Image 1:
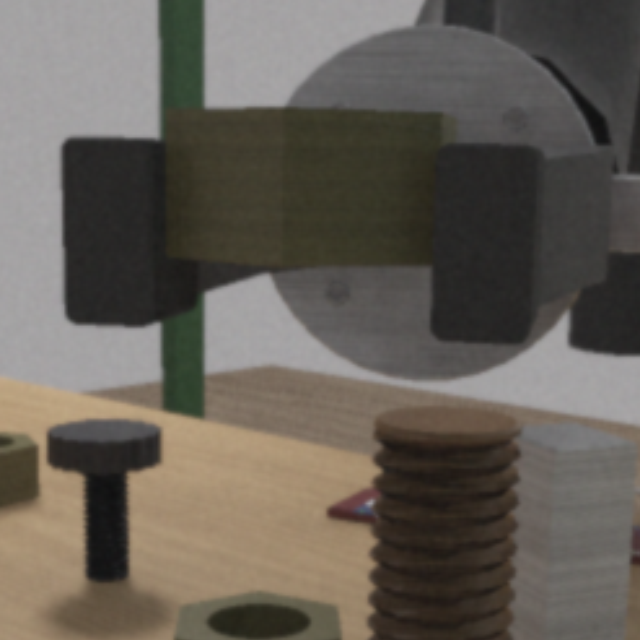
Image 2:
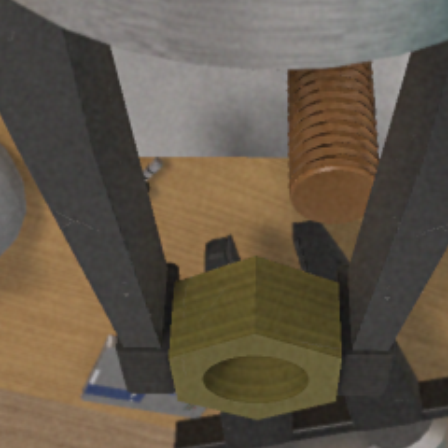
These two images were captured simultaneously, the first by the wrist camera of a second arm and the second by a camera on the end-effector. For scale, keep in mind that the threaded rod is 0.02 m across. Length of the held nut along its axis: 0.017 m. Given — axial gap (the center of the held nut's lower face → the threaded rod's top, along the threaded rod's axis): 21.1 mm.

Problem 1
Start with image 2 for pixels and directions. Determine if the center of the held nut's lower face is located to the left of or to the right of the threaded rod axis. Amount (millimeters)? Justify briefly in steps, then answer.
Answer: Leading end at (257,305), threaded rod at (335,198)
Gap along the axis ≈ 21.1 mm
Pushed straight on, it lands at (258,222)
Its miss has a component of 77.2 px to the left
Scale that way ≈ 4.69 px/mm
Offset = 77.2 / 4.69 = 16.5 mm
Answer: 16.5 mm left

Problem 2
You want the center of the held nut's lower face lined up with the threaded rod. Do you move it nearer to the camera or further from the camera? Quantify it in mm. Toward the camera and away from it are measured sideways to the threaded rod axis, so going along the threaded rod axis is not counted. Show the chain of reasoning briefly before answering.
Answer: Image 2: leading end at (257,305), threaded rod at (335,198)
Image 1: leading end at (314,256), threaded rod at (447,419)
Let g be the gap along the axis, d the offset away from image 2's camera, and s the offset to the right in image 2
s ≈ -16.5 mm
In image 2 it looks 21.1 mm out along the axis: 0.79 g + 0.62 d + 0.04 s = 21.1
In image 1 it looks 19.3 mm out along the axis: 0.98 g - 0.19 d - 0.01 s = 19.3
Solving: g = 21.1 mm, d = 8.2 mm
Answer: 8.2 mm nearer

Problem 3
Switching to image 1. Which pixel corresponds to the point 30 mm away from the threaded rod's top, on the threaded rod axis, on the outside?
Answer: (456,184)

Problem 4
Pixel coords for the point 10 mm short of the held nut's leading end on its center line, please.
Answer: (316,173)

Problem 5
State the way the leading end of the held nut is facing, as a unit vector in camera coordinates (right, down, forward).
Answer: [-0.02, 0.98, 0.20]

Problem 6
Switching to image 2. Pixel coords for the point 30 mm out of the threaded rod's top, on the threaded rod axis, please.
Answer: (340,322)

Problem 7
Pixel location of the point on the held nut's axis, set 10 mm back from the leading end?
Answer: (256,348)

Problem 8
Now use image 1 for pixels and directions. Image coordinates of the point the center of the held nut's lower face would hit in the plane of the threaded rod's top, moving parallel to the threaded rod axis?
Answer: (312,425)

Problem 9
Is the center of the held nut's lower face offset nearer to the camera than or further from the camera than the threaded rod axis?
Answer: Nearer
